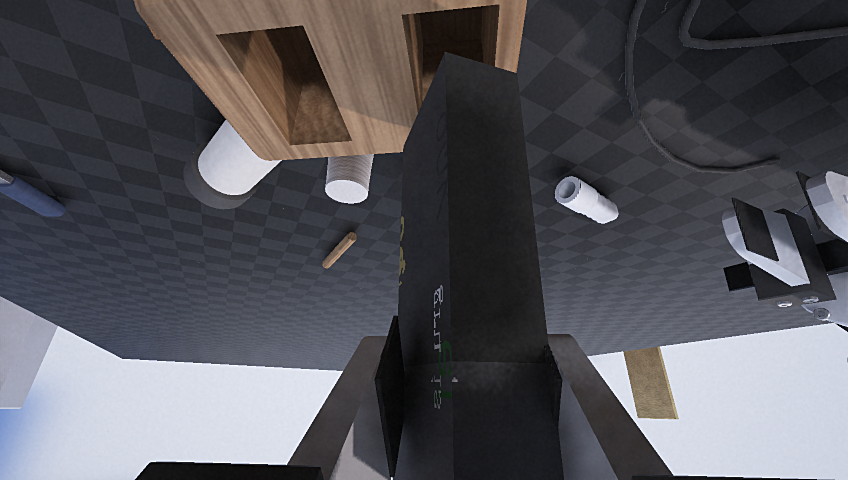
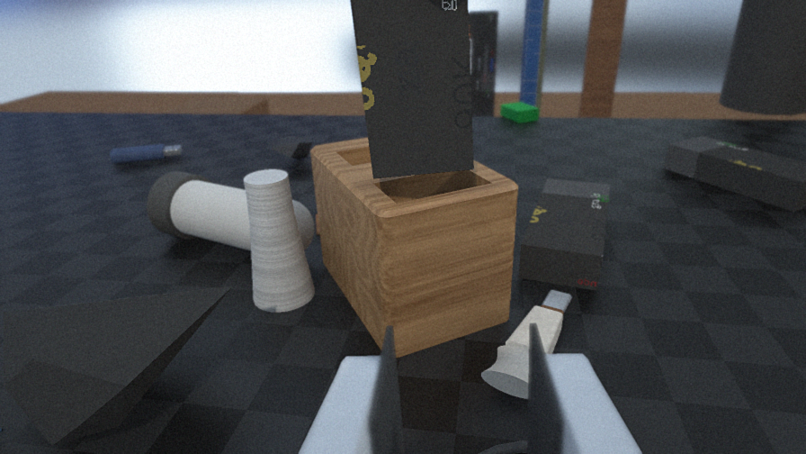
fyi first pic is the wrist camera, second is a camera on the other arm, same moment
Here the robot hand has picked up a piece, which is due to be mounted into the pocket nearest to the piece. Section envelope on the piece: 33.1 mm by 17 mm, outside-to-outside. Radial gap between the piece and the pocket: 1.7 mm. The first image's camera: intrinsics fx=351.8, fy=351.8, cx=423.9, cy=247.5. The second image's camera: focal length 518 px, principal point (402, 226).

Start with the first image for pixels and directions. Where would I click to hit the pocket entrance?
(453, 83)
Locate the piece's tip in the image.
(452, 114)
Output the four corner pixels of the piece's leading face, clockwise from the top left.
(445, 51), (517, 72), (457, 157), (403, 146)
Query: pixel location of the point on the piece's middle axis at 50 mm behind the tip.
(458, 309)
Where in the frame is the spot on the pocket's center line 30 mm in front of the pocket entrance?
(456, 180)
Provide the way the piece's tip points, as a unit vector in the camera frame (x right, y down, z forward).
[0.01, -0.94, 0.35]
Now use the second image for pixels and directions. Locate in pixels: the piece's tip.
(422, 165)
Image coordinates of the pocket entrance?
(432, 183)
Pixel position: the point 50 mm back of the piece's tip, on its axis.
(409, 7)
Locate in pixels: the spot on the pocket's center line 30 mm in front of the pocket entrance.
(431, 96)
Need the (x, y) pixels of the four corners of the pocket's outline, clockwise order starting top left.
(372, 183), (462, 166), (492, 183), (396, 203)
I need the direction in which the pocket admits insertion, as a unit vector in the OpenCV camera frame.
[0.03, 0.90, 0.44]
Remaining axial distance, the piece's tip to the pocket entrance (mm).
7.1 mm
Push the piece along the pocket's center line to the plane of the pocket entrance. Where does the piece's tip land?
(422, 184)
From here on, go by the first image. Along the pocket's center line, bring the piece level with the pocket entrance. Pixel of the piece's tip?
(451, 94)
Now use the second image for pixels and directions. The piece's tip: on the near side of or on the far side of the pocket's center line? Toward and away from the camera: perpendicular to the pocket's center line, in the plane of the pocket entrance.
near side
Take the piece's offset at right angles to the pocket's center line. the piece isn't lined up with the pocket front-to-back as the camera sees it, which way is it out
forward, toward the camera
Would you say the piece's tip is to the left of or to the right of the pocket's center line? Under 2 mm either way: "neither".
left
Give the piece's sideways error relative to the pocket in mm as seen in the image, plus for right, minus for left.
-3.3 mm
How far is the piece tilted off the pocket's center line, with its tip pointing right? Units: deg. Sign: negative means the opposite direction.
+4
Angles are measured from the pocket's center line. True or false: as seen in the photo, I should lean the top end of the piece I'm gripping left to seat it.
False
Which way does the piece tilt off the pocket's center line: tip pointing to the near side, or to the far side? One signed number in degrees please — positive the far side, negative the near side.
+2
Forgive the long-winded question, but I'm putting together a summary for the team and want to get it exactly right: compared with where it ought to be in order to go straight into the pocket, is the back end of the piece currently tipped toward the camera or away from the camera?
Toward
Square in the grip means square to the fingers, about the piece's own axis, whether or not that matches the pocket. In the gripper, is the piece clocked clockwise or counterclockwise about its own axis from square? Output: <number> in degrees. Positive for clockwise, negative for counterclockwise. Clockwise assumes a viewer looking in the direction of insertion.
+25
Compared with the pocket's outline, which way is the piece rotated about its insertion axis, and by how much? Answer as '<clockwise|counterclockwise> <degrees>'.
clockwise 25
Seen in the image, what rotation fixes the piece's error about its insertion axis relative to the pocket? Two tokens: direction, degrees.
anticlockwise 25
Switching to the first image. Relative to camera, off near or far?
Far
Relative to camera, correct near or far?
Near
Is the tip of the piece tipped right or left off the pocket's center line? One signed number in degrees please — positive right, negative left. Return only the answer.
0
